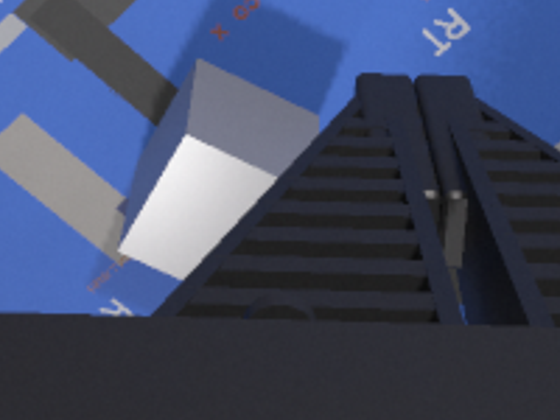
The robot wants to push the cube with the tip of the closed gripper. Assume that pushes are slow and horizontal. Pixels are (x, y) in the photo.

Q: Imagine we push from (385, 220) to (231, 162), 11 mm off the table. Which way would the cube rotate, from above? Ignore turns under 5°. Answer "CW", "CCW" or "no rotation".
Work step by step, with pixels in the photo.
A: In the photo, it goes mostly left.
The center of mass is at (223, 179). Projected to the push's height, it's at (225, 159).
The push's line passes through the center of mass.
Pushing left, through the center of mass, slides it with almost no turn.
Answer: no rotation
